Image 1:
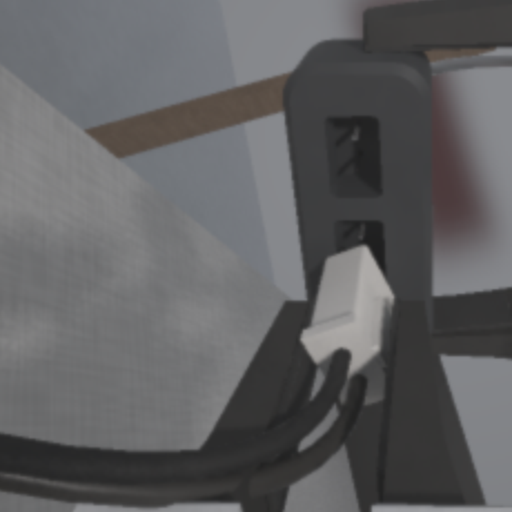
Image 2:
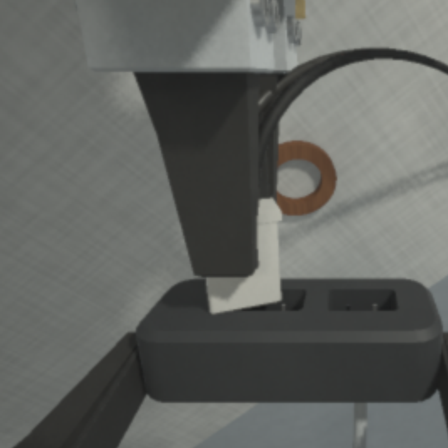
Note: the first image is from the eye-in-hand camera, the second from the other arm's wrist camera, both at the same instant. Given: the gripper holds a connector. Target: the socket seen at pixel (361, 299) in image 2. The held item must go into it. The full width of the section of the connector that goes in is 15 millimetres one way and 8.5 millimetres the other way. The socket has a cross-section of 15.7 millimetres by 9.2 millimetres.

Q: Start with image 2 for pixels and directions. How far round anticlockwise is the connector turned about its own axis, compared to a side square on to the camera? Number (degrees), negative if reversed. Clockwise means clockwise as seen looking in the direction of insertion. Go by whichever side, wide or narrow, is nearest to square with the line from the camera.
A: 5

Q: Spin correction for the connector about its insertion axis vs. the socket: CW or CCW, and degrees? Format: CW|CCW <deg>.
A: CW 22

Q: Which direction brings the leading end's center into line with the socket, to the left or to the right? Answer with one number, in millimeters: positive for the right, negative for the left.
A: 25.9

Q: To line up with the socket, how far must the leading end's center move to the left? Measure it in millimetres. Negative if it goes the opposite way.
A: -25.9

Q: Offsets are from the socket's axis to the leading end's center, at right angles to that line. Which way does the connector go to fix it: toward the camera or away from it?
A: Toward the camera, 3.7 mm.

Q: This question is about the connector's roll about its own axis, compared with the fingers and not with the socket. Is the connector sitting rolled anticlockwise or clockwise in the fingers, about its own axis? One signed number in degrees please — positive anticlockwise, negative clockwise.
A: 22

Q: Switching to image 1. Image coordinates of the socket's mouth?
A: (354,158)

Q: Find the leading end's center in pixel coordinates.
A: (361,280)

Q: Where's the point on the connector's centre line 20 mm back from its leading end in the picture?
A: (351,362)

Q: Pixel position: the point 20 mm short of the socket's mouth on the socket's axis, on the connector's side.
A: (335,223)

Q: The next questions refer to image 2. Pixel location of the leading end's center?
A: (244,298)

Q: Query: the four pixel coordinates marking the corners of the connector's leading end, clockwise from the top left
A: (207,294), (274,283), (281,301), (210,315)

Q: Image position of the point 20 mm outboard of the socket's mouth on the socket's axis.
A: (362,214)

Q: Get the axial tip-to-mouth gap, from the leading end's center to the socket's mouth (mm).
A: 0.3 mm

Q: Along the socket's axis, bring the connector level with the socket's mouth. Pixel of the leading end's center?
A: (244,299)

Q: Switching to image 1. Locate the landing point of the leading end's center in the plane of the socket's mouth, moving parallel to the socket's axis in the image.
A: (362,279)

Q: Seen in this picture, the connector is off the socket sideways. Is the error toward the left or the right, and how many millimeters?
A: Toward the right, 6.1 mm
